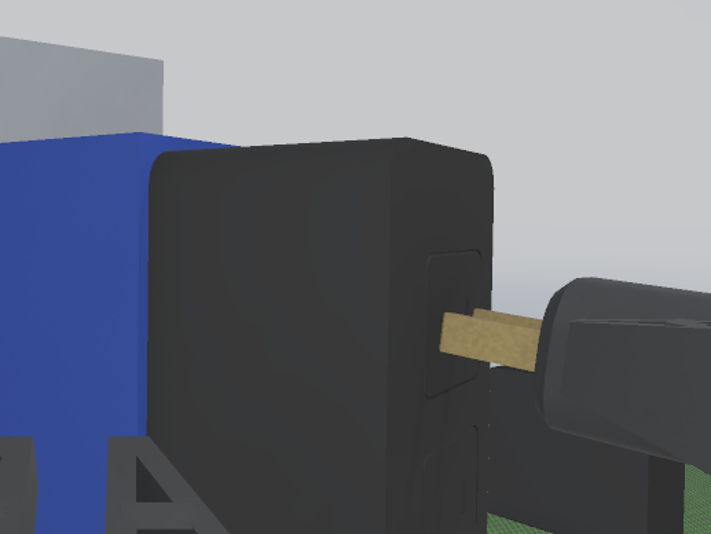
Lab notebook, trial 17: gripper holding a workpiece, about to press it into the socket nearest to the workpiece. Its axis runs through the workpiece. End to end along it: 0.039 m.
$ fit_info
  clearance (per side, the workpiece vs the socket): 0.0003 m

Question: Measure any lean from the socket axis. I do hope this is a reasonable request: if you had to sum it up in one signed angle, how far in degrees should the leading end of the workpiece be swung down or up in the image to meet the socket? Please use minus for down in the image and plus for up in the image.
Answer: -6°
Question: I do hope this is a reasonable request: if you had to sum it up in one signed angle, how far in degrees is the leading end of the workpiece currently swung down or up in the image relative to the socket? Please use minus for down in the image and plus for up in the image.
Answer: +6°
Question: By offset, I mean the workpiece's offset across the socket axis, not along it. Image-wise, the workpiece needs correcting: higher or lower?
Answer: Higher
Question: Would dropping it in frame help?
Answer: No
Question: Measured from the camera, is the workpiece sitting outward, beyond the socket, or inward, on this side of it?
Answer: Inward
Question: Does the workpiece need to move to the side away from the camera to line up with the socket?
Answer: Yes
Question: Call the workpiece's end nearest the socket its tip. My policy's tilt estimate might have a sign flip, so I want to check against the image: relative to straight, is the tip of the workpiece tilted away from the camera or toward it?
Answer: The tip is tilted away from the camera.
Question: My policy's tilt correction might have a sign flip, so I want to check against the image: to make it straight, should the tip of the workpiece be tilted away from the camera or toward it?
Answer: The tip should be tilted toward the camera.
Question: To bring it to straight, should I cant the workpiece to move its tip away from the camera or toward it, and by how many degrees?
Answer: Tip toward the camera, 3°
